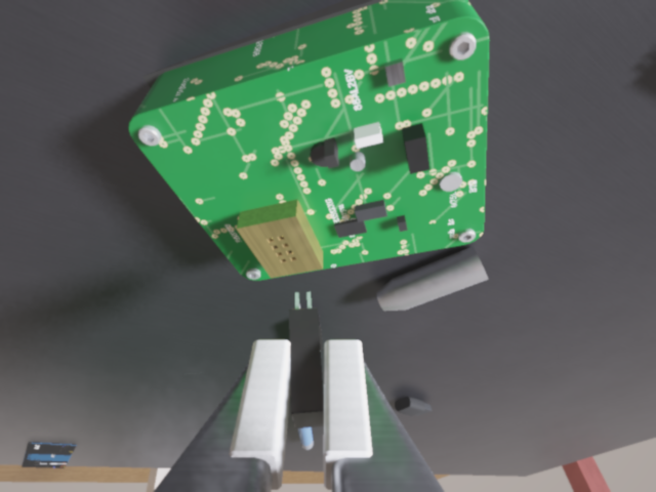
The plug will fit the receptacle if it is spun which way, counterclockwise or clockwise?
counterclockwise

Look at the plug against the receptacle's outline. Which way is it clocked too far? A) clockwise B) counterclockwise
A

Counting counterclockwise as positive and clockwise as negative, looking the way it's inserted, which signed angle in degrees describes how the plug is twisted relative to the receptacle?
-16°

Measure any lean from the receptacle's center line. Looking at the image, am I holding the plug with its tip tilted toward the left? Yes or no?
Yes

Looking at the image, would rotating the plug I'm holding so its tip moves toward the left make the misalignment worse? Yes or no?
Yes

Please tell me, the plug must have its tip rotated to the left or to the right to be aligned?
To the right.

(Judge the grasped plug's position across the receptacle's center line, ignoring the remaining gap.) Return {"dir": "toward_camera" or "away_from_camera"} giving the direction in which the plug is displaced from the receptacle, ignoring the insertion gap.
{"dir": "away_from_camera"}

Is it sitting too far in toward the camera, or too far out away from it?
Too far out away from it

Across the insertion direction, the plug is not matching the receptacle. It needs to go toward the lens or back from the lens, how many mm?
Toward the lens, 7.5 mm.

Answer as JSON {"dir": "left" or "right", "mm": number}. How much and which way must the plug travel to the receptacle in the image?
{"dir": "left", "mm": 7.9}

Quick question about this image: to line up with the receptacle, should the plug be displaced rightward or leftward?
It should be displaced leftward.
